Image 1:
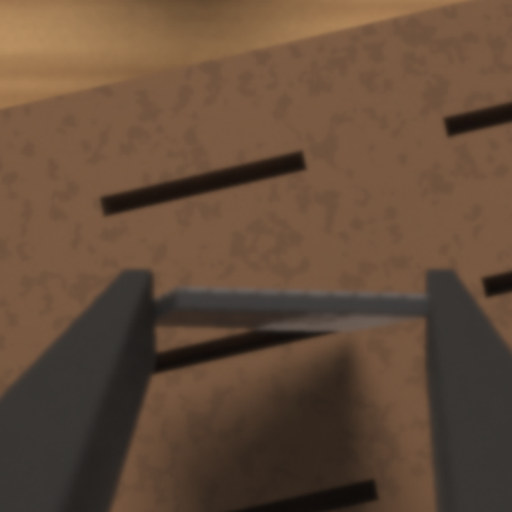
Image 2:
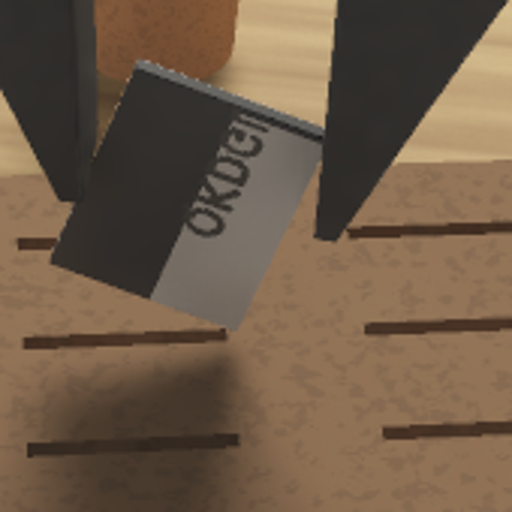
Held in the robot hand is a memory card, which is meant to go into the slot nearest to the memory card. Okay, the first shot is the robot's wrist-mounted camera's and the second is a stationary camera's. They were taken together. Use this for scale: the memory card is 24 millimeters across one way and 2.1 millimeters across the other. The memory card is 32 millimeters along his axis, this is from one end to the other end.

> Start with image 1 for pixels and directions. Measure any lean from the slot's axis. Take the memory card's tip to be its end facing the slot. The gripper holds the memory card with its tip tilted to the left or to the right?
The tip is tilted to the left.

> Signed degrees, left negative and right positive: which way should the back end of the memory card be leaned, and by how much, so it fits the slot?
-18°

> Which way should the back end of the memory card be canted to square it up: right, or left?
It should be canted left.

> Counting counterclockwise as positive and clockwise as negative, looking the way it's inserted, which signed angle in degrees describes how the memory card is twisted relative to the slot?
-13°

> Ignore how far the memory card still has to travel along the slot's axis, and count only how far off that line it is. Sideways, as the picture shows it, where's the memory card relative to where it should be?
Too far right

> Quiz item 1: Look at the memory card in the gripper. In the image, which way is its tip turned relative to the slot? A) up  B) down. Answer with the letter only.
A

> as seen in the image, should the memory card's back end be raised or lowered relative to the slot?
it should be raised.

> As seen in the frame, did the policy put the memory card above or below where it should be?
Above
